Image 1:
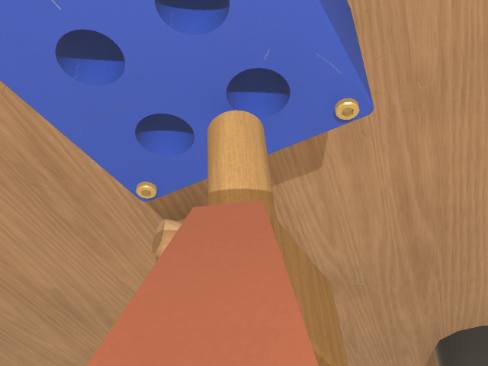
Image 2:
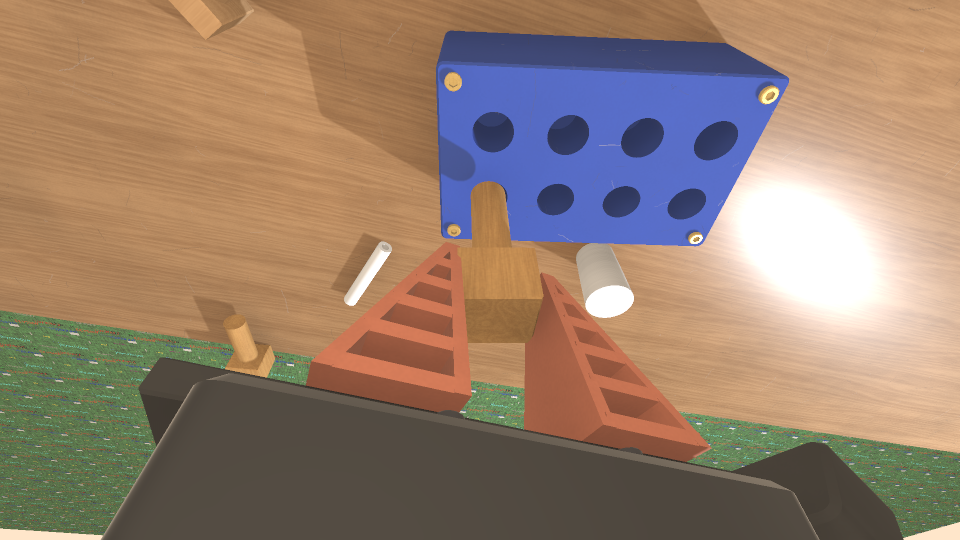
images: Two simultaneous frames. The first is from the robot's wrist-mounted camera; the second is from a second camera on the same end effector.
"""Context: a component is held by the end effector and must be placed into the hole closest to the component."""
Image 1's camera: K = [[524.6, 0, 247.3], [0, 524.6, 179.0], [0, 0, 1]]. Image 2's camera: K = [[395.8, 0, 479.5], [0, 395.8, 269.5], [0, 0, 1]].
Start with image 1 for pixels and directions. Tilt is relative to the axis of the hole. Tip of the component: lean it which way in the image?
Right

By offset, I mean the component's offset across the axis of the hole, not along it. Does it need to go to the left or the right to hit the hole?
right

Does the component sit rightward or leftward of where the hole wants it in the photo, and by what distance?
Leftward, 5.0 mm

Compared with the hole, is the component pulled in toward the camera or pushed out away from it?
Pushed out

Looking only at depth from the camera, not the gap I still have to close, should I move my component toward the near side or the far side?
Toward the near side.

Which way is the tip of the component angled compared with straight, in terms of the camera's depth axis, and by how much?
Away from the camera, 4.7°
